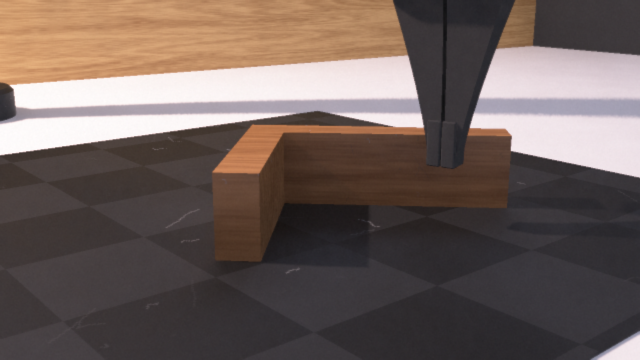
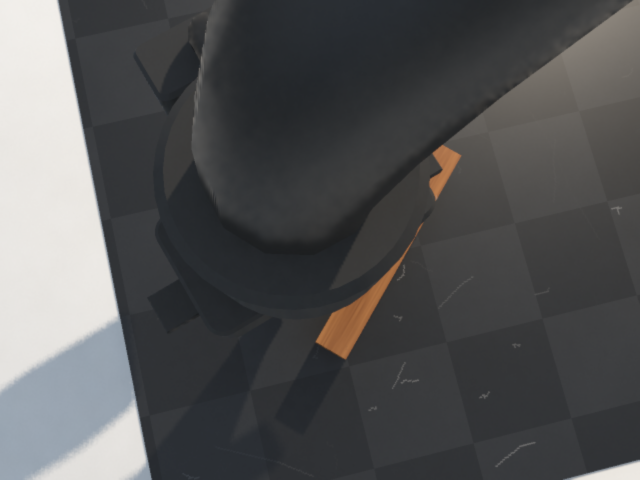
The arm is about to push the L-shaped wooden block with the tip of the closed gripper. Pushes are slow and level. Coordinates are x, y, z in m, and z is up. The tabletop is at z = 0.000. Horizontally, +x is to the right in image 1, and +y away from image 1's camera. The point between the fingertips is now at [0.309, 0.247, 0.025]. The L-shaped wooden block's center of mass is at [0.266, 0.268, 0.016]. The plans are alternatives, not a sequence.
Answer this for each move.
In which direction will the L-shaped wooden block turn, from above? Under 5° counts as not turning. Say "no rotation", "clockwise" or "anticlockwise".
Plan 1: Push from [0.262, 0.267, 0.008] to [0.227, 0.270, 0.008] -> no rotation
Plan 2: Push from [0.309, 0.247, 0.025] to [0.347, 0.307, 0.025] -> anticlockwise
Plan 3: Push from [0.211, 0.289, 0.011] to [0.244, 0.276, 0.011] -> no rotation
